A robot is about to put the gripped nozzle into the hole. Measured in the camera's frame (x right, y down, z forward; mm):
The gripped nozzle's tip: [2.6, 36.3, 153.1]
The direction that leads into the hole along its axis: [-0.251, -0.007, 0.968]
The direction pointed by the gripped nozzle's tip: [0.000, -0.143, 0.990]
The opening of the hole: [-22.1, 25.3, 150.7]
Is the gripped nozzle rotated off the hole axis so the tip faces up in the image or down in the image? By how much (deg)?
7.8° up
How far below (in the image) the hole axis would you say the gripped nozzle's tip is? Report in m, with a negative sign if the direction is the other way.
0.0109
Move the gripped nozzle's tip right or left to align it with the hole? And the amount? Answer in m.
0.0244 m left
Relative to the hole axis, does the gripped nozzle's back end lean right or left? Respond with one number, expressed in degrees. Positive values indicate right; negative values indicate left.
-14.4
